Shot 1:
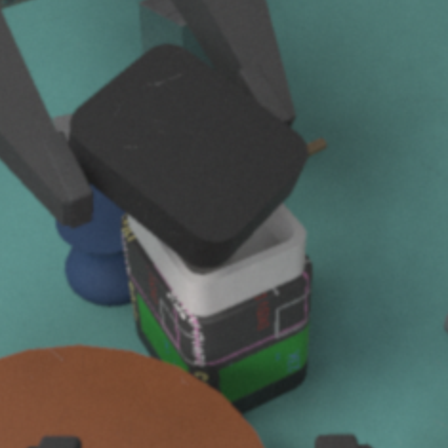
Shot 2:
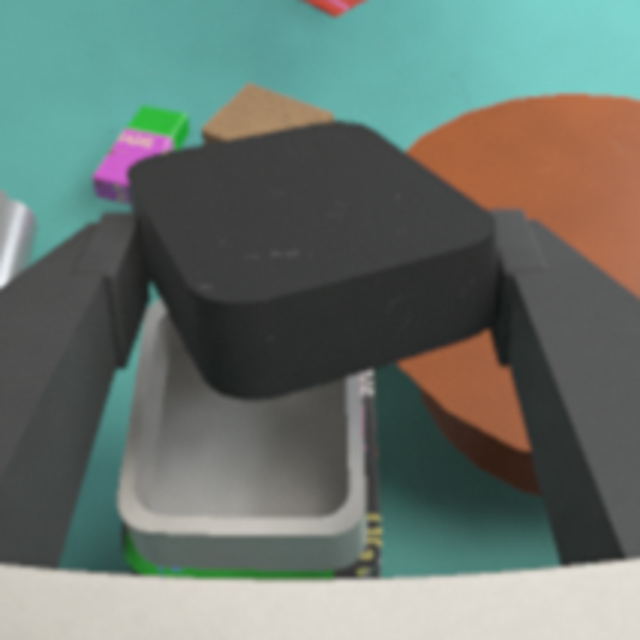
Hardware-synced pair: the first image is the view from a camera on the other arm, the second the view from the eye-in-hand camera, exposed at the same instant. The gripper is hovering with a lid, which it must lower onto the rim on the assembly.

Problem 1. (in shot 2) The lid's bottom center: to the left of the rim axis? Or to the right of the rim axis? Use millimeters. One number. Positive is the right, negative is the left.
+12.0
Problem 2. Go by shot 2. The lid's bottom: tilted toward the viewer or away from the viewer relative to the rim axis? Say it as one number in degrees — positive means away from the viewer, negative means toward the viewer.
-19
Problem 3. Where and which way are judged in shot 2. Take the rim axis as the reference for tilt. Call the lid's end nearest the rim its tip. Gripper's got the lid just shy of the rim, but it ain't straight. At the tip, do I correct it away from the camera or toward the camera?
Away
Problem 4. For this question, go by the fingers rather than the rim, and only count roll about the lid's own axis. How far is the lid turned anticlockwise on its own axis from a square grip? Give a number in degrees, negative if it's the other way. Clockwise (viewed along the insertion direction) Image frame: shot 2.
+23
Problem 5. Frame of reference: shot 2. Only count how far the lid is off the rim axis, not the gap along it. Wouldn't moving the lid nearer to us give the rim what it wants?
Yes
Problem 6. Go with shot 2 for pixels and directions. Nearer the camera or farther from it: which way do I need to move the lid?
Nearer the camera.
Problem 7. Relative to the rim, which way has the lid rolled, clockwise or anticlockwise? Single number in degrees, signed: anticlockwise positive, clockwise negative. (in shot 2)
+24
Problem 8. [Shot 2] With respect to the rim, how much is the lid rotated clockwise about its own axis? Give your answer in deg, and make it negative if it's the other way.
-24
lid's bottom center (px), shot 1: [182, 167]
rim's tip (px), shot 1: [212, 211]
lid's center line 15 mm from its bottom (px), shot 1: [190, 137]
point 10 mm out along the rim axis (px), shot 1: [211, 186]
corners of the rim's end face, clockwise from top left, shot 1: [118, 185], [230, 143], [313, 238], [192, 290]
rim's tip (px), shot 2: [245, 405]
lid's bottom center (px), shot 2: [302, 282]
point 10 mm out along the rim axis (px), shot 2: [239, 372]
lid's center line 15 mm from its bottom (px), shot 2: [295, 196]
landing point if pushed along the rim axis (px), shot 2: [310, 380]
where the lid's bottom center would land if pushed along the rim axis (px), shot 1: [187, 235]
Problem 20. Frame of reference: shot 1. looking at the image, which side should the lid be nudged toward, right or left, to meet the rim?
right
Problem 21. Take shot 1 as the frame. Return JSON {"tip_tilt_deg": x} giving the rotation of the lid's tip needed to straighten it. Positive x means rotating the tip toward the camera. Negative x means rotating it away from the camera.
{"tip_tilt_deg": 16}
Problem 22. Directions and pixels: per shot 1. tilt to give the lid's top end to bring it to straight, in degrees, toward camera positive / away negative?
-16°
